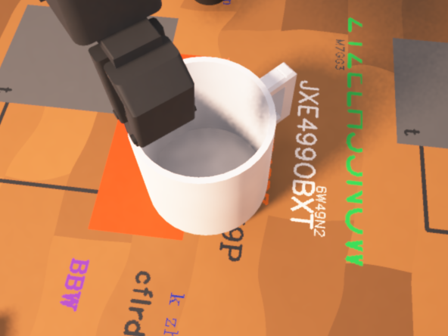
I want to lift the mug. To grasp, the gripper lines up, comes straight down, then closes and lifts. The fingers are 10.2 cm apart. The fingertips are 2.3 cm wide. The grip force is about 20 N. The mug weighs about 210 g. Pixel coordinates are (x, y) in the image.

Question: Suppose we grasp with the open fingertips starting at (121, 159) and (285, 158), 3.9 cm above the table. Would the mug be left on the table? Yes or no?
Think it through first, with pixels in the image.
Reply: Way in: clear.
The fingers overlap it by 4.1 cm from their tips.
Width at the pads: 8.2 cm
Once gripped, the pads press on it head-on.
Weight: about 210 g
Center of mass: (212, 150), 1.0 cm horizontally from the middle of where it's gripped
The pads can hold that.
Answer: No
